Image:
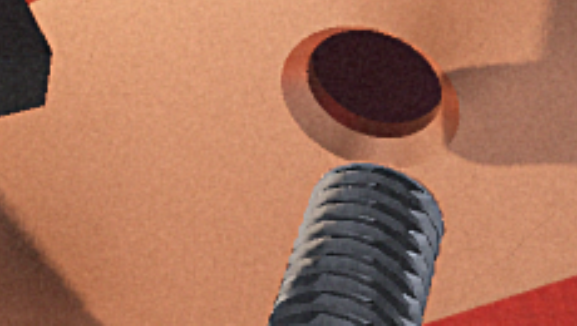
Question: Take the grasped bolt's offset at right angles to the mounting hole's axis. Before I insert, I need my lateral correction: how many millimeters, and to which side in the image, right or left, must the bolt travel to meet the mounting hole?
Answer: 4 mm, left
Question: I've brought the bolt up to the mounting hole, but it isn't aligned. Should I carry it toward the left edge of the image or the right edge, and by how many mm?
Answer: The left edge, 4 mm
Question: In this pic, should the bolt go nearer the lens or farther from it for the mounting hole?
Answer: Nearer
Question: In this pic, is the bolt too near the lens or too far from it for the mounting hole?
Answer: Too far
